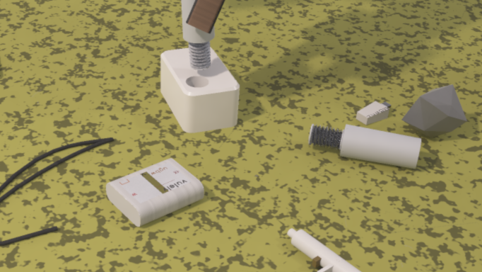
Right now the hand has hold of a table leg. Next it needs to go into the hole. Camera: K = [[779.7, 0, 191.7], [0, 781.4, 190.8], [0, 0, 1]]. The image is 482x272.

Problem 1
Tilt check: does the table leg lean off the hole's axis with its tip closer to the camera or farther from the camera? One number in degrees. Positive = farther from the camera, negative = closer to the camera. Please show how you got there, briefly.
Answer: If it were straight, the table leg would be seen about 62° from end-on
It's seen about 62° from end-on
Its top leans 62 - 62 = 0°
So: 0

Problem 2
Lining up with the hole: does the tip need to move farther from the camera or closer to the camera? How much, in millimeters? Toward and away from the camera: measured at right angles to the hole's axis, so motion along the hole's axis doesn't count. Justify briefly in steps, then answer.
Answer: Tip at [200, 65], hole at [197, 81]
Gap along the axis ≈ 8.1 mm
Pushed straight in, it lands at [200, 75]
Its miss has a component of 6.7 px farther from the camera
Scale that way ≈ 0.66 px/mm
Offset = 6.7 / 0.66 = 10.2 mm
So: 10.2 mm closer

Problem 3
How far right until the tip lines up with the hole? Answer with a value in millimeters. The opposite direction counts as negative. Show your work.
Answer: Tip at [200, 65], hole at [197, 81]
Gap along the axis ≈ 8.1 mm
Pushed straight in, it lands at [200, 75]
Its miss has a component of 2.4 px right
Scale that way ≈ 1.35 px/mm
Offset = 2.4 / 1.35 = 1.8 mm
So: -1.8
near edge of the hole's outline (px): [197, 87]
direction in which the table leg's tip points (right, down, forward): [0.05, 0.80, 0.60]
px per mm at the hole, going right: 1.4
